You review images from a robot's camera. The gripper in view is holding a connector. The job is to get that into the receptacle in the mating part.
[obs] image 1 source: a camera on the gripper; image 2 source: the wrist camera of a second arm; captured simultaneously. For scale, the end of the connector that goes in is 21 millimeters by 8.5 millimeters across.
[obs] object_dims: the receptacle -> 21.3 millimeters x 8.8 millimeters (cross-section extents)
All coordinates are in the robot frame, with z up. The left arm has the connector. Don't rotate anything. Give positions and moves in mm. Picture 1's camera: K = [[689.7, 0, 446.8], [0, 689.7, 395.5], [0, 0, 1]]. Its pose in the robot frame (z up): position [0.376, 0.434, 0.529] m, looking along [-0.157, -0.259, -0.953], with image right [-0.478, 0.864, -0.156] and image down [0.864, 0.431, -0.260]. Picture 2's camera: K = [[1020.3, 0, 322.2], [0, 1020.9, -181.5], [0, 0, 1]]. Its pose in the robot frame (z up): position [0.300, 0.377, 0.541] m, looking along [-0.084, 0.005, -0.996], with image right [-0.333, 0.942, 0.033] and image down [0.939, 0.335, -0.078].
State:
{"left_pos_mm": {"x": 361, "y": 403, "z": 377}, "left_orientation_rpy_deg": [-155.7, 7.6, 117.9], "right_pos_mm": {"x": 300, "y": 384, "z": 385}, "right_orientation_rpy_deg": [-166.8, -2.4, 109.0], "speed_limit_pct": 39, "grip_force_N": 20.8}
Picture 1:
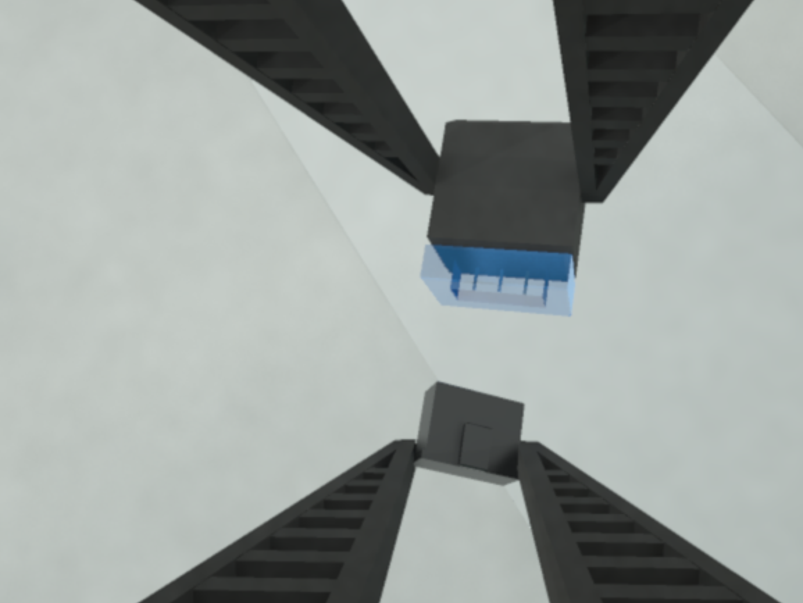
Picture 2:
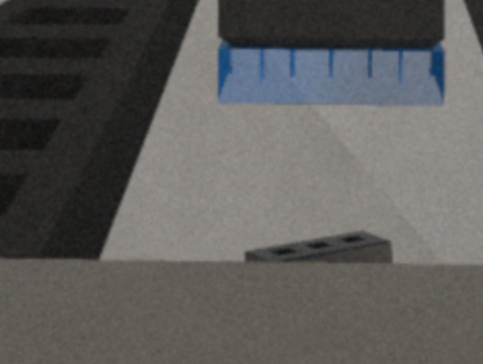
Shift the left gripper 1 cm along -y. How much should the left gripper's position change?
{"x": 0, "y": -10, "z": 0}
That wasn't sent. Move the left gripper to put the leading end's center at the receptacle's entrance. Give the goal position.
{"x": 338, "y": 397, "z": 377}
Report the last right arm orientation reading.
[-166.8, -2.4, 109.0]
